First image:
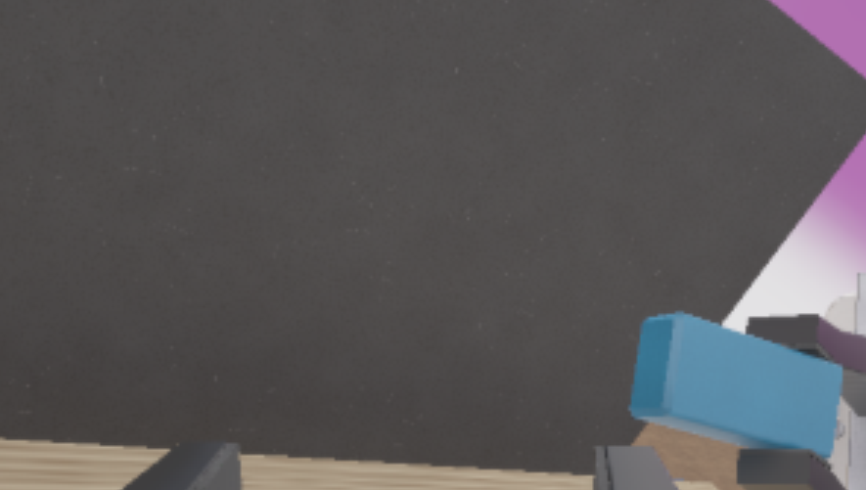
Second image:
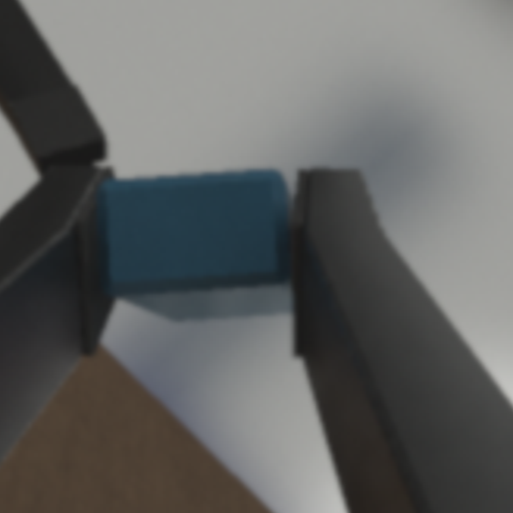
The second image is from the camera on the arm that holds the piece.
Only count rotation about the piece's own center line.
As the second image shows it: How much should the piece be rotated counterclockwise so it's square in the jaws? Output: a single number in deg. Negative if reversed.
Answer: -4
